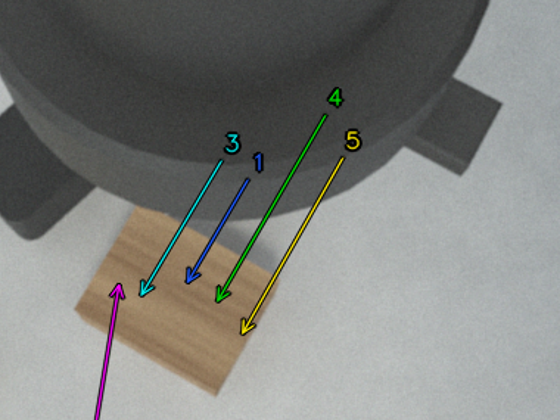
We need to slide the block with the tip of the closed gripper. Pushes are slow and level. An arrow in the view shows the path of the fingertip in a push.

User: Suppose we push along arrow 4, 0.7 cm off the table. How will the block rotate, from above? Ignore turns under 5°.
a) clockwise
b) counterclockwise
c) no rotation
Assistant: a
